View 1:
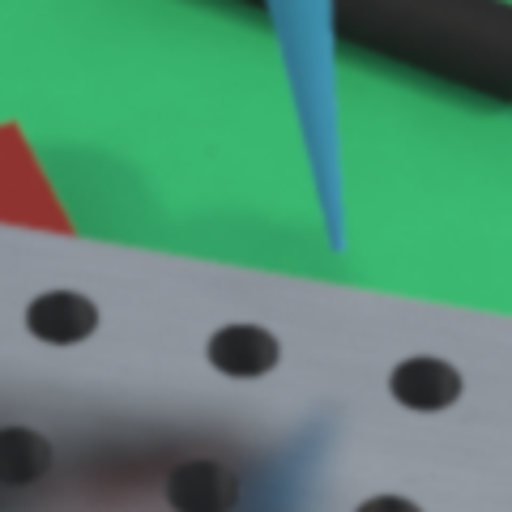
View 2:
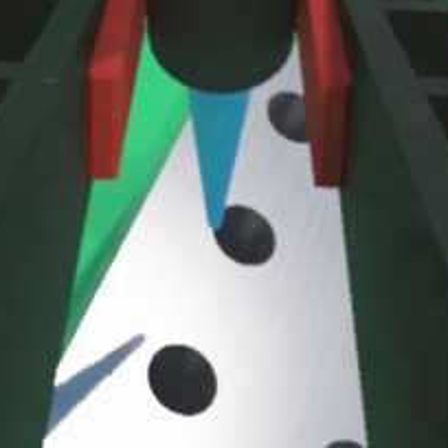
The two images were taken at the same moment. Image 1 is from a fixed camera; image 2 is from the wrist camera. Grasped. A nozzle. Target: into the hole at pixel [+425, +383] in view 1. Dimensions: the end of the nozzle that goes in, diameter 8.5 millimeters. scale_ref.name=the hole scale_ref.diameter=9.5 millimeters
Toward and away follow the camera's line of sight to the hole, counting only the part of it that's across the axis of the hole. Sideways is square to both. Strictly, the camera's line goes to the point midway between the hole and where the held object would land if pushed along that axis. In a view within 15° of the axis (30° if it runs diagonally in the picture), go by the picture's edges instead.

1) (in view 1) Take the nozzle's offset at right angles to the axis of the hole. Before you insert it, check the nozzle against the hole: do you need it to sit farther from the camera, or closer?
Closer
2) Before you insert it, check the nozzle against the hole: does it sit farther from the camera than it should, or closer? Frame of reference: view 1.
Farther
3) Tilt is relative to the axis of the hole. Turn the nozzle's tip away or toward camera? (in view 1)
away
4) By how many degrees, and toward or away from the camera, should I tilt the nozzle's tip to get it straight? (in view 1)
18 degrees, away from the camera.
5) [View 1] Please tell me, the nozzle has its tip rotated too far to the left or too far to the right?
Too far to the right.
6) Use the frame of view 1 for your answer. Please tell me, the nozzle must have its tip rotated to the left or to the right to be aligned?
To the left.
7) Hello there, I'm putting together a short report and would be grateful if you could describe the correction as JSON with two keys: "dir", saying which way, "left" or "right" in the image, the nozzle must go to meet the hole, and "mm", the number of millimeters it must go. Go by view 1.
{"dir": "right", "mm": 12.3}
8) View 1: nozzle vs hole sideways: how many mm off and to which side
12.3 mm, left
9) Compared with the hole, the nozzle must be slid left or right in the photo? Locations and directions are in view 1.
Right
